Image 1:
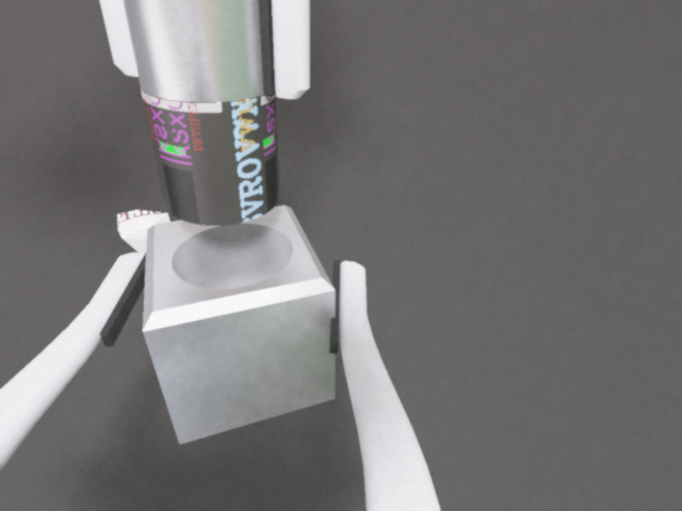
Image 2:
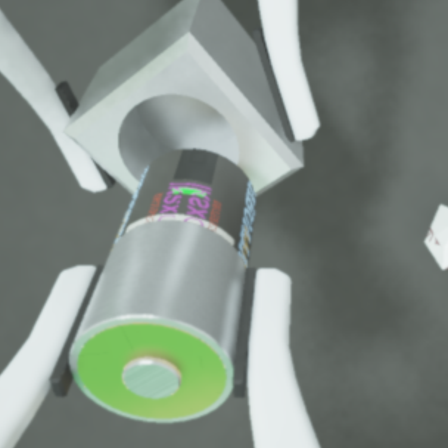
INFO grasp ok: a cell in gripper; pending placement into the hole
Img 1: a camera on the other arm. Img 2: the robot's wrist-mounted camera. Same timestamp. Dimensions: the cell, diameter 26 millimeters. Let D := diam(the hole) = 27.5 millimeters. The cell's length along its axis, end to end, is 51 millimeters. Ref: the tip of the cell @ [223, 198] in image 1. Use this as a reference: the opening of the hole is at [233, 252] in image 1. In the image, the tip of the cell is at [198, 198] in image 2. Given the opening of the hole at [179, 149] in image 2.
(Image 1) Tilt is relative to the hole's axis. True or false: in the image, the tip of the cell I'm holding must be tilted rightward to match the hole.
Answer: True
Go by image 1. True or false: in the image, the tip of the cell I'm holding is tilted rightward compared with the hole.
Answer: False
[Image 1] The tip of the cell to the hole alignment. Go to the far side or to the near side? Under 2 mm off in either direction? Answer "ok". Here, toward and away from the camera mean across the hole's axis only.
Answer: Near side
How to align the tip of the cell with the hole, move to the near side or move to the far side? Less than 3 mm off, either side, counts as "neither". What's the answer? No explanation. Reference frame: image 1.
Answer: Near side
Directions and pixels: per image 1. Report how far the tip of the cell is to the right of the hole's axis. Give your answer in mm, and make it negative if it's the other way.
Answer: -0.4
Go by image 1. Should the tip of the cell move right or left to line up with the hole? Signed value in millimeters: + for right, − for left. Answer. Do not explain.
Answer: 0.4
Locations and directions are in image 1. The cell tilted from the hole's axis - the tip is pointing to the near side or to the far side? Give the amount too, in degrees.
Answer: Far side, 1°
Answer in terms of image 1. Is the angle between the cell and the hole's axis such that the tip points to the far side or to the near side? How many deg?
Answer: Far side, 1°
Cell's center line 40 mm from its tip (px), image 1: [201, 6]
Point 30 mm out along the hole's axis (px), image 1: [214, 125]
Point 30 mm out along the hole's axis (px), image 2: [158, 228]
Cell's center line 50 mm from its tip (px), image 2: [153, 374]
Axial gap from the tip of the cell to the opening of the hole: 10.2 mm
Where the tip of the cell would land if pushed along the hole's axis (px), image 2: [202, 173]
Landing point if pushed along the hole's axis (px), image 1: [229, 235]
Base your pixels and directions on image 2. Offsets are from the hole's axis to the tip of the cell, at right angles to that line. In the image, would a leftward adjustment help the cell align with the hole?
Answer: Yes
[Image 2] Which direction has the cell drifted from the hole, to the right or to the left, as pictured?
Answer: It has drifted to the right.
